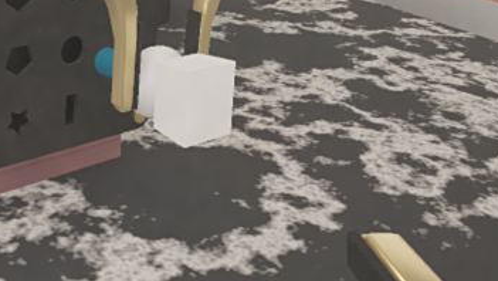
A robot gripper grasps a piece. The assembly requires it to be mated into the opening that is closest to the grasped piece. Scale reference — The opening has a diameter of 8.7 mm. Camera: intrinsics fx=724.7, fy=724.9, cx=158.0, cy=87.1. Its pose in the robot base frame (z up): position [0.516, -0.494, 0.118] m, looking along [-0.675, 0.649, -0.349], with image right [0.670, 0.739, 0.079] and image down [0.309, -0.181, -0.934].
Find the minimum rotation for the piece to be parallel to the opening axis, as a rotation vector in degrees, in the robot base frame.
[0, 3, 3]

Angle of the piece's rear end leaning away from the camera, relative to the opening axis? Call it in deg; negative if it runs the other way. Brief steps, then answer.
If it were straight, the piece would be seen about 43° from end-on
It's seen about 39° from end-on
Its rear end leans 43 - 39 = 4° closer to the camera, so its tip points farther from the camera
=> -4

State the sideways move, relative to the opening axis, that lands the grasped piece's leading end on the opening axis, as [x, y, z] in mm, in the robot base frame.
[0.0, 0.0, -1.4]

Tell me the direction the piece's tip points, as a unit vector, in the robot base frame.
[-1.00, 0.05, -0.05]

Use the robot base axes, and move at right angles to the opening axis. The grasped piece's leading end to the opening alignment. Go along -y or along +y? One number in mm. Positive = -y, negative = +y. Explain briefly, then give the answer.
Move down in the image ≈ 1.2 mm, along [0.00, -0.47, -0.88]
Move farther from the camera ≈ 0.6 mm, along [0.00, 0.88, -0.47]
y: 1.2 × -0.47 + 0.6 × 0.88 = 0.0 mm
=> 0.0

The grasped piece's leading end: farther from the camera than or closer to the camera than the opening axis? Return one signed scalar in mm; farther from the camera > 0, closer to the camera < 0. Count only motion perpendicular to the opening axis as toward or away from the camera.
-0.6

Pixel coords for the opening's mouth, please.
(73, 50)

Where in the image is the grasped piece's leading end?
(105, 60)

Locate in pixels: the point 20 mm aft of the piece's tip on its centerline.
(149, 79)

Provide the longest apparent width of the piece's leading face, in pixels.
27

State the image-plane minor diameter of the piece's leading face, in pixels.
21

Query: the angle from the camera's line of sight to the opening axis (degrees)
40

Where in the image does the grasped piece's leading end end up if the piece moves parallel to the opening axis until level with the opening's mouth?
(73, 46)
